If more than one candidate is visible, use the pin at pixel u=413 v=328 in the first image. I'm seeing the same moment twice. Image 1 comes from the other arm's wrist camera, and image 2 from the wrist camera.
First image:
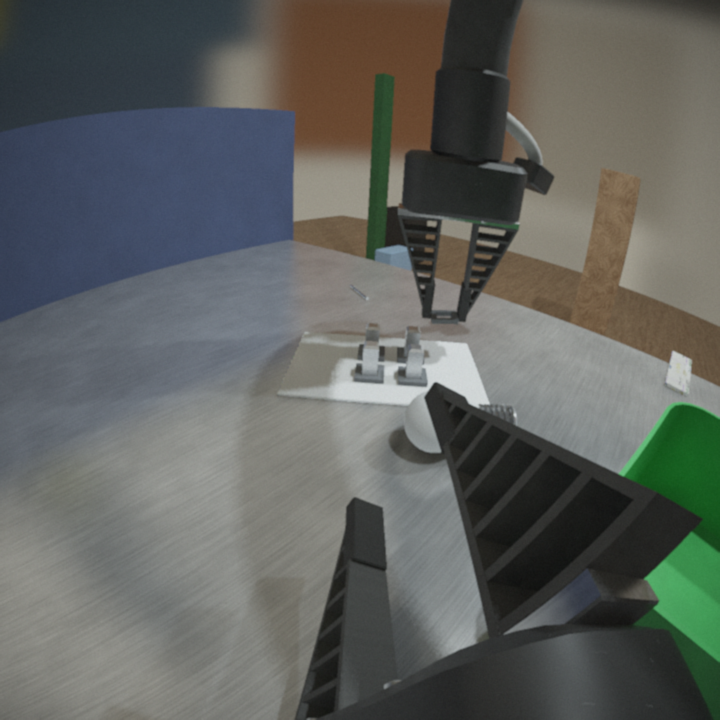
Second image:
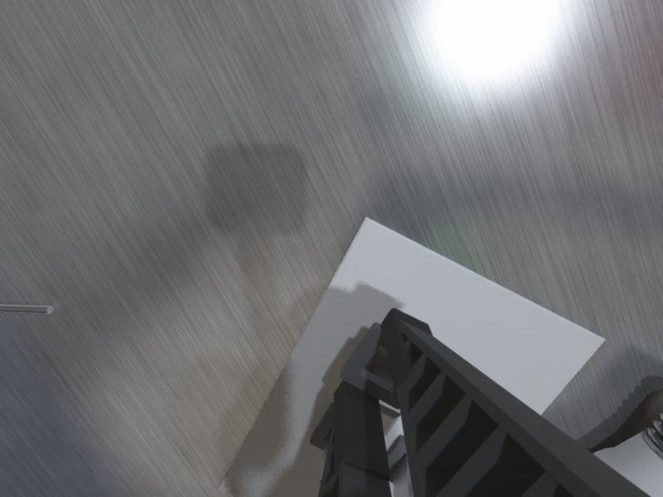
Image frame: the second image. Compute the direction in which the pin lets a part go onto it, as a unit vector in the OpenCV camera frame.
[0.10, -0.32, 0.94]
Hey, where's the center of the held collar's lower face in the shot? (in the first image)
[443, 319]
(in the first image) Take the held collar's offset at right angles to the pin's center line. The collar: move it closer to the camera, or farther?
Closer
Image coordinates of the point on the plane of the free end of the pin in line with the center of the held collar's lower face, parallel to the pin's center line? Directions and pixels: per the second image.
[387, 353]
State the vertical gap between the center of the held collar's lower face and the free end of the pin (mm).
6.1
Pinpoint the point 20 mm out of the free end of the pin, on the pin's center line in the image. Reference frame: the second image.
[380, 462]
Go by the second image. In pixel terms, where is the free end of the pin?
[379, 422]
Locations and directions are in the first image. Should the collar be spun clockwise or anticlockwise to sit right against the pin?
anticlockwise
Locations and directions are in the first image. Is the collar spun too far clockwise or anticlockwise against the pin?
clockwise
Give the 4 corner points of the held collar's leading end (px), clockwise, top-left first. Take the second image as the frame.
[374, 320], [437, 355], [399, 401], [340, 369]
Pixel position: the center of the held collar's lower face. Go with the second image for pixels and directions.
[387, 362]
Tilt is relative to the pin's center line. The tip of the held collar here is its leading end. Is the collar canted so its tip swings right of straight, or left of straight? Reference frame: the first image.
Right
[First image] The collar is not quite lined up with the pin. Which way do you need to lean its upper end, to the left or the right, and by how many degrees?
To the right, 5°
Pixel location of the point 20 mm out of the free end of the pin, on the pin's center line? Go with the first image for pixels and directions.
[416, 307]
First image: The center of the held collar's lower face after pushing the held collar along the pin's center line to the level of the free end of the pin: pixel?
[442, 325]
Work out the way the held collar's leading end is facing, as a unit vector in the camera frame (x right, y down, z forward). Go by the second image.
[0.17, -0.37, 0.91]
